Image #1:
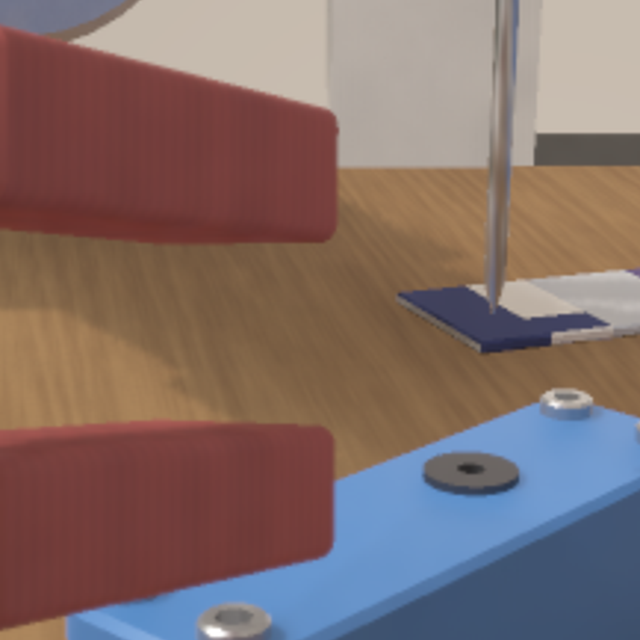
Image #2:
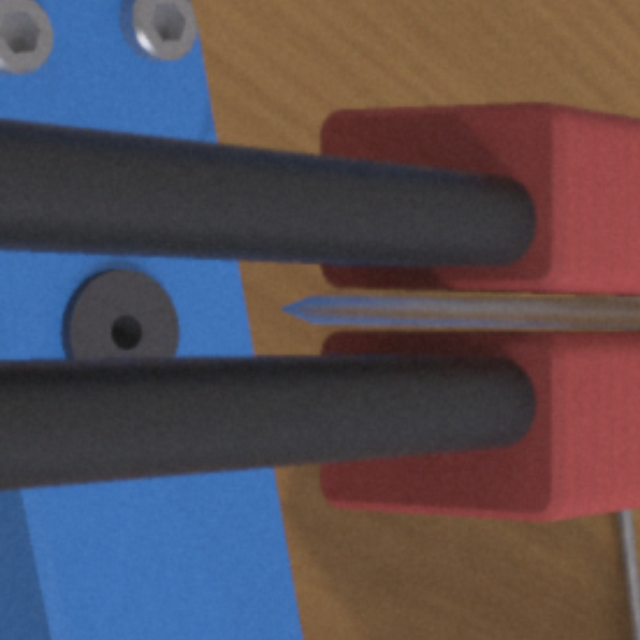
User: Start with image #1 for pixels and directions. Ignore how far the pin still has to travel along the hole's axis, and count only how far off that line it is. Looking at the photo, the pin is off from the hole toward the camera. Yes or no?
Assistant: No

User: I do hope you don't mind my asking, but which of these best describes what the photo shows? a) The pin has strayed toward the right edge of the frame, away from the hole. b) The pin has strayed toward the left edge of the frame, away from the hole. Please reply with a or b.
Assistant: a
